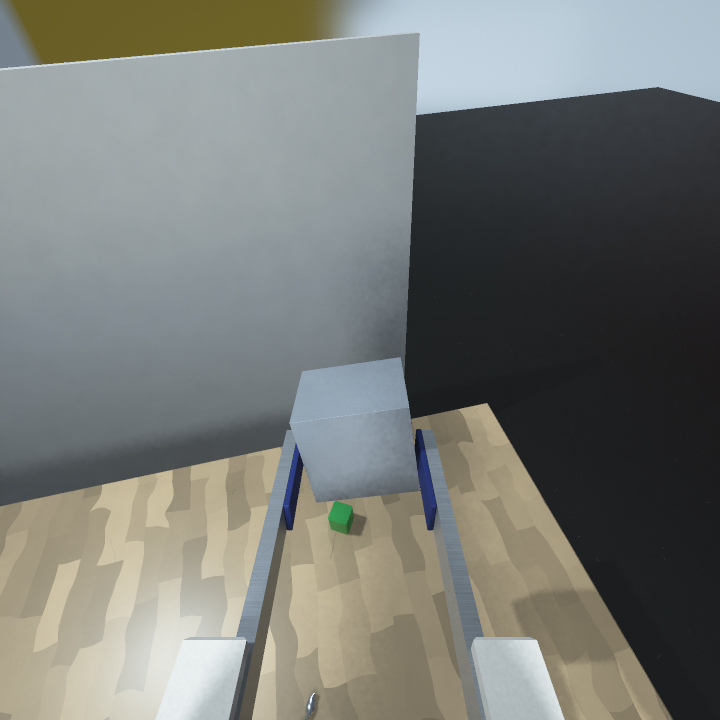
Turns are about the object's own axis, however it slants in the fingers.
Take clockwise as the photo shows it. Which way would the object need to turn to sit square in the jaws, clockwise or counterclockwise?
Clockwise
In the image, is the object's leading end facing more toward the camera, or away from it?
Away
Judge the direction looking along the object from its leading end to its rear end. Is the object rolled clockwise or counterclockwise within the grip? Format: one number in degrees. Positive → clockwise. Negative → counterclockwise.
9.7
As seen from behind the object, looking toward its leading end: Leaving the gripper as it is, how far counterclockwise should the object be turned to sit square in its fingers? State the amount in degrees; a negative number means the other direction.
-9.7
